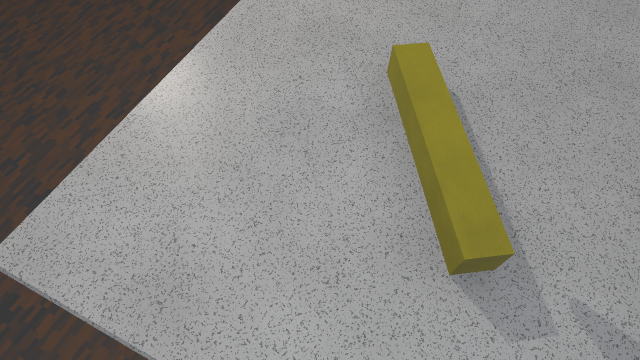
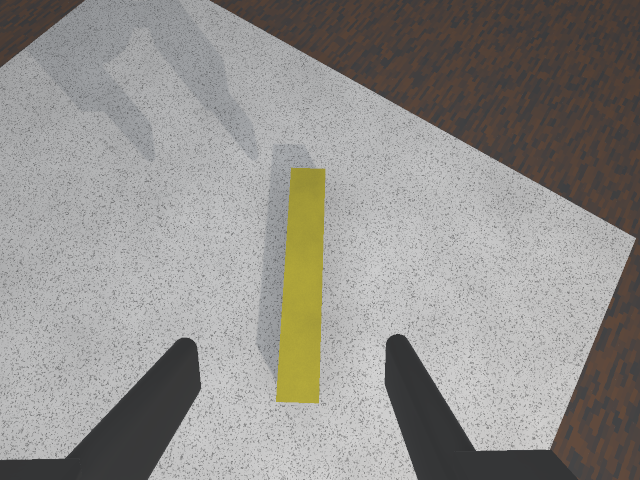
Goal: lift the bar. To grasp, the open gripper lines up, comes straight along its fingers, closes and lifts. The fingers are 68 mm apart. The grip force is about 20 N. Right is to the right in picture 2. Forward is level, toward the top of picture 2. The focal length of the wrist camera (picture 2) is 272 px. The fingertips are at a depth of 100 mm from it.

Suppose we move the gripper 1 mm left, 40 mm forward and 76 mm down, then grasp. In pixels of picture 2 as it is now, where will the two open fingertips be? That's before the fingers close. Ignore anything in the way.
[252, 280] and [353, 279]

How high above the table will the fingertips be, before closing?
39 mm

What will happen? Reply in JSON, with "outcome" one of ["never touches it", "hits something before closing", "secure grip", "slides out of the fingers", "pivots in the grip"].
{"outcome": "never touches it"}

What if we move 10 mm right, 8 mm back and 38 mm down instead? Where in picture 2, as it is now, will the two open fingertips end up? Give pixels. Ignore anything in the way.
[249, 370] and [387, 367]

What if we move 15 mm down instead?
[214, 360] and [376, 357]

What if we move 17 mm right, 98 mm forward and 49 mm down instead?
[277, 183] and [384, 182]

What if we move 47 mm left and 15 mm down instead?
[103, 360] and [266, 357]

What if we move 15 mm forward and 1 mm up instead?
[203, 325] and [383, 322]

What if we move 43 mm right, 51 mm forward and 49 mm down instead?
[317, 256] and [432, 254]

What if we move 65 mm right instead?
[376, 367] and [560, 363]
